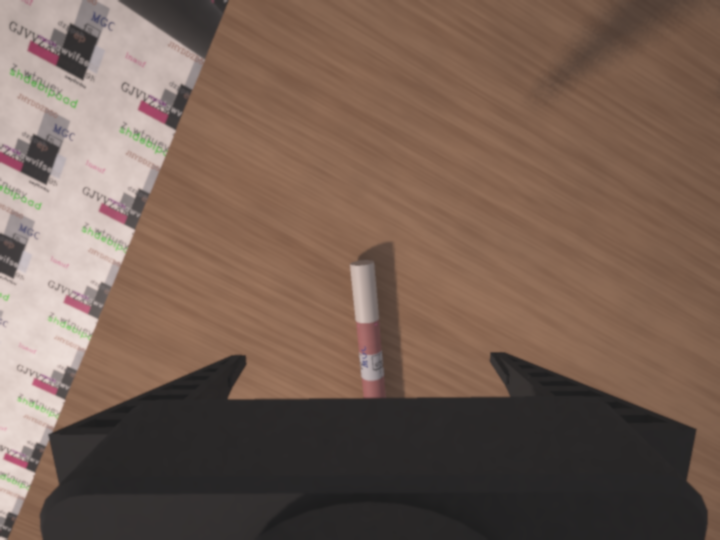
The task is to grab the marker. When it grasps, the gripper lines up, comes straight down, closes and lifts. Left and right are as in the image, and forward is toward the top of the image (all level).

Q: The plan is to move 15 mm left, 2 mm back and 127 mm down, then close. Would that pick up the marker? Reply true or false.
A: true

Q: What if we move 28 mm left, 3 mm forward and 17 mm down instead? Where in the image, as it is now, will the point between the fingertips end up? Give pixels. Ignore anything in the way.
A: (301, 334)

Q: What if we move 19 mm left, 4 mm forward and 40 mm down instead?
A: (328, 313)

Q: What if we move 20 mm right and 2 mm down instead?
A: (417, 356)

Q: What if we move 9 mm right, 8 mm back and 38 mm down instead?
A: (385, 338)
